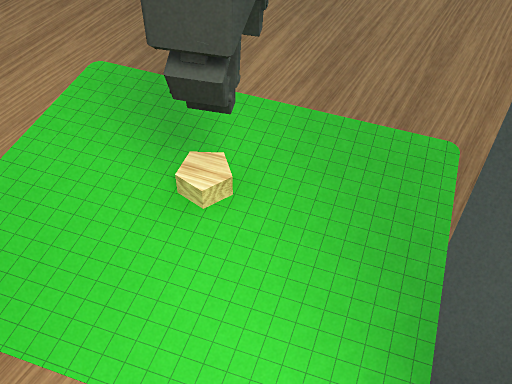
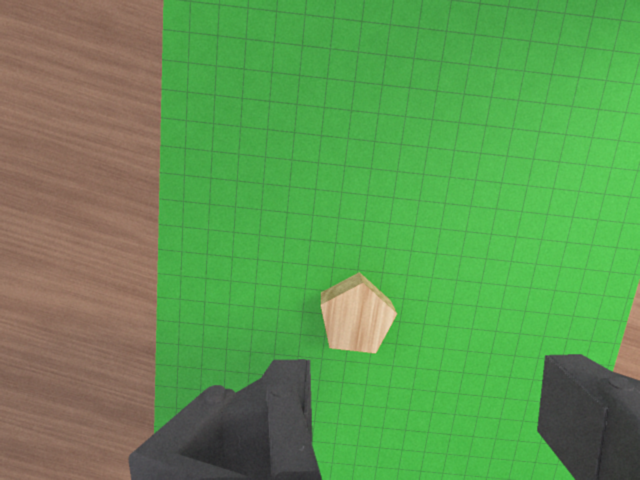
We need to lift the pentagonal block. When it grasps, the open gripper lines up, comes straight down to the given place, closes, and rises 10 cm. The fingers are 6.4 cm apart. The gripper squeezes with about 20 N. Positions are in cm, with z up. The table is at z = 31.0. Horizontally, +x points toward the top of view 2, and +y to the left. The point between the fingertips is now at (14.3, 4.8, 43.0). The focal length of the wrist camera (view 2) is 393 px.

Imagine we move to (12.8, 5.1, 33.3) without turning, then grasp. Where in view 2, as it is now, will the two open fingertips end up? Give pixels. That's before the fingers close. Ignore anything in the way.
(308, 313) and (429, 311)

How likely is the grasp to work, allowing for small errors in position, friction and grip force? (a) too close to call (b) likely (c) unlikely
c

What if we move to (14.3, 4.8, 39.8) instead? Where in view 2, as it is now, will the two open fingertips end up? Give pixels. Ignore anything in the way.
(313, 343) and (491, 340)
